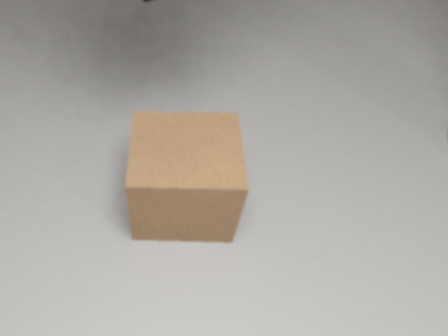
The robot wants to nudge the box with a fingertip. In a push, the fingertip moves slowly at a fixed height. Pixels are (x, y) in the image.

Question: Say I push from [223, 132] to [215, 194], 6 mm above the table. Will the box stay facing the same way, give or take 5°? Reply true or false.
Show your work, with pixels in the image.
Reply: In the image, it goes mostly down.
The center of mass is at [183, 178]. Projected to the push's height, it's at [181, 199].
The push's line passes right of the center of mass.
Pushing down, right of the center of mass, turns it clockwise.
Answer: false
